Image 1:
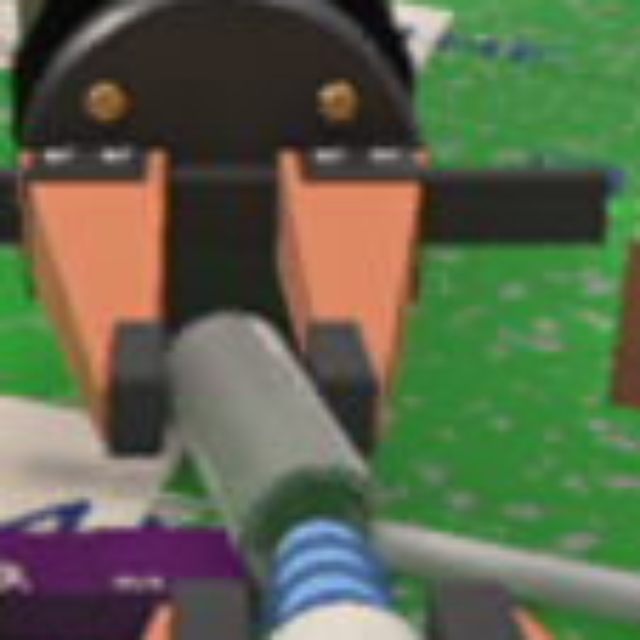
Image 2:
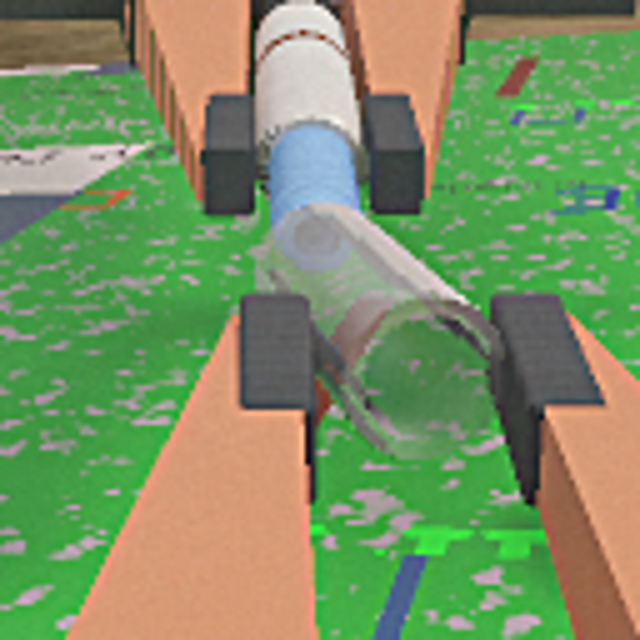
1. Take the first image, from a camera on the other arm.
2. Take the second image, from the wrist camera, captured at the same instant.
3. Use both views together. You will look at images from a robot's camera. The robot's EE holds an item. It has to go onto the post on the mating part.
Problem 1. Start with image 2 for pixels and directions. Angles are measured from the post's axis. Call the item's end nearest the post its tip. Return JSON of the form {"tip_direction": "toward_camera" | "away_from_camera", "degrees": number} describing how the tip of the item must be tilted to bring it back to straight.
{"tip_direction": "toward_camera", "degrees": 6}
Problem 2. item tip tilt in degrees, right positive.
-13
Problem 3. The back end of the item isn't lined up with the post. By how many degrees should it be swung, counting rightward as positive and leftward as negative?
-13°
